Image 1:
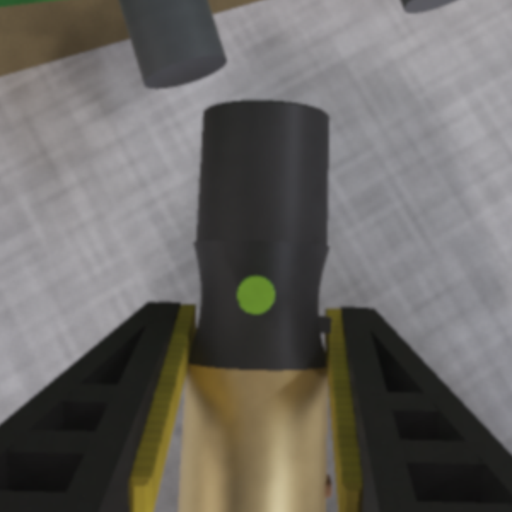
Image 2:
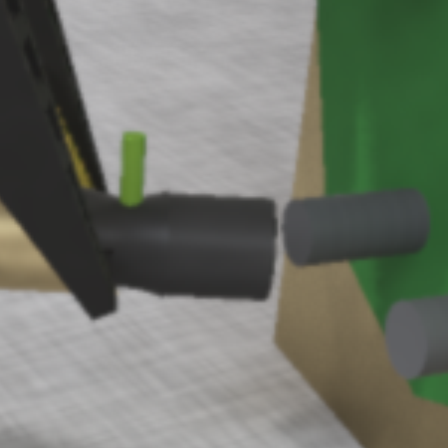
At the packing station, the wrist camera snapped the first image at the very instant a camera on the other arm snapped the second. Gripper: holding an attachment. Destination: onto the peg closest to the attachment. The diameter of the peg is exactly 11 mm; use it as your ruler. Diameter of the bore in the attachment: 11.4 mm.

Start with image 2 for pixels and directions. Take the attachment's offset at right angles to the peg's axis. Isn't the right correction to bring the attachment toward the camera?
No

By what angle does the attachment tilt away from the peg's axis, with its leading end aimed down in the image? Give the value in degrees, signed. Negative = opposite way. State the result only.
9

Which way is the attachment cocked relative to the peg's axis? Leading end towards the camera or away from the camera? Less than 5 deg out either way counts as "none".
towards

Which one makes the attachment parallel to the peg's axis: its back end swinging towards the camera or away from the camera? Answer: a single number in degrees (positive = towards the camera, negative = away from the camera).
18
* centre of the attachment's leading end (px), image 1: [266, 113]
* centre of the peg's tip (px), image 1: [186, 72]
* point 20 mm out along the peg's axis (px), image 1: [233, 224]
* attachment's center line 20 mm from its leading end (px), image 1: [260, 279]
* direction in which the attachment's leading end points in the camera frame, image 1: [0.03, -0.97, 0.23]
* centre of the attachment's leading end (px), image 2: [270, 250]
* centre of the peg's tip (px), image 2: [296, 233]
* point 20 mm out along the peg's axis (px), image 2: [181, 245]
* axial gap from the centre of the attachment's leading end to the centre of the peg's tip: 8.5 mm
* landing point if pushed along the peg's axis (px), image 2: [319, 244]
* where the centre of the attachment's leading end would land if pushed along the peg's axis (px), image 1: [245, 51]
